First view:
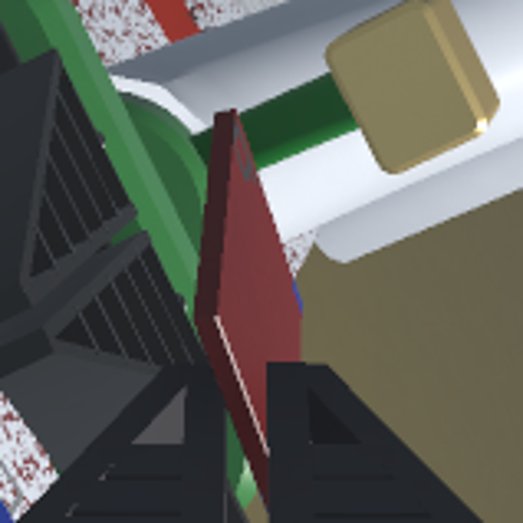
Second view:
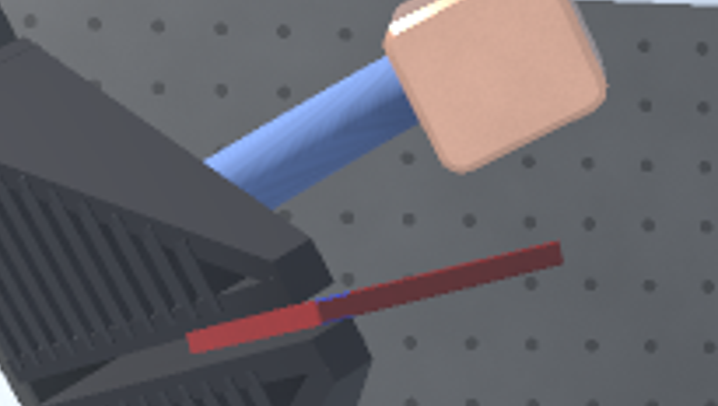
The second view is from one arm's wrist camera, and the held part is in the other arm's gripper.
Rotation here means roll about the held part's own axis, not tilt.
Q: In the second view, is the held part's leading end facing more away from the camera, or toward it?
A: toward
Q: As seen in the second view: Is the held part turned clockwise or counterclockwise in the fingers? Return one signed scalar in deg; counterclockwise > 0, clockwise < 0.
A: -16
